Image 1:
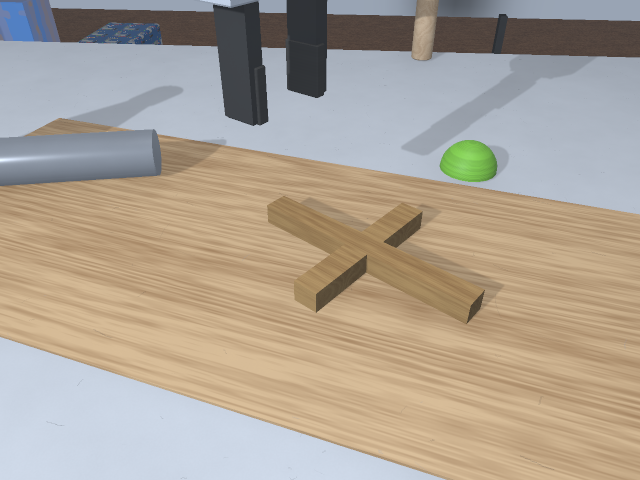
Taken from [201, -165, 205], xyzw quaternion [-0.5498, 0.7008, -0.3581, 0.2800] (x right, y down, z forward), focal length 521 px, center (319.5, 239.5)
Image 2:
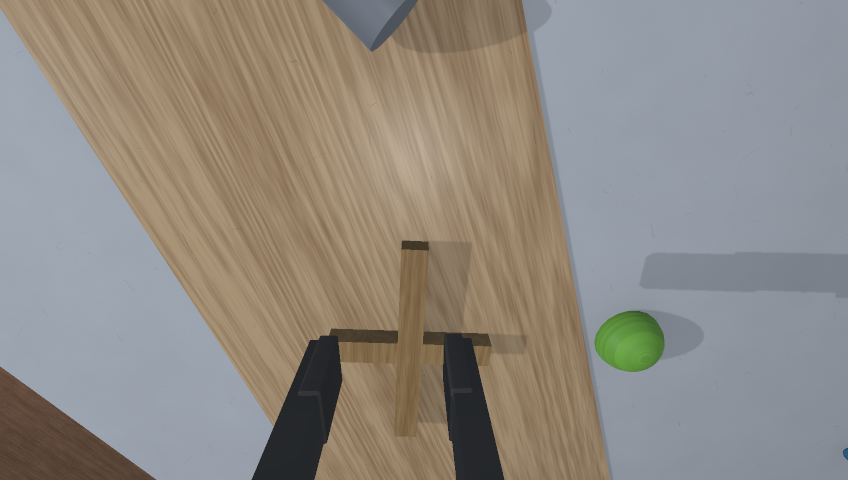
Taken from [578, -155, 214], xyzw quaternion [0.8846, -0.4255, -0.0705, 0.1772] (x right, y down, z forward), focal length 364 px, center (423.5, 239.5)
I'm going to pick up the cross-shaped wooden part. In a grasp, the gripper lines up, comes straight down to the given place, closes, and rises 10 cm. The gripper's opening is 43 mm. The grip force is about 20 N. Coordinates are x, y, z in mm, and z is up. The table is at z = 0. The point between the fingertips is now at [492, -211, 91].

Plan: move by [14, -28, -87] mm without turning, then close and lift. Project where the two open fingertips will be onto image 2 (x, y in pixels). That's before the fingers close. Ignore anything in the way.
[414, 275] and [480, 274]

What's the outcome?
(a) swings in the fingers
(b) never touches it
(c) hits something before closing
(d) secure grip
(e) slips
c
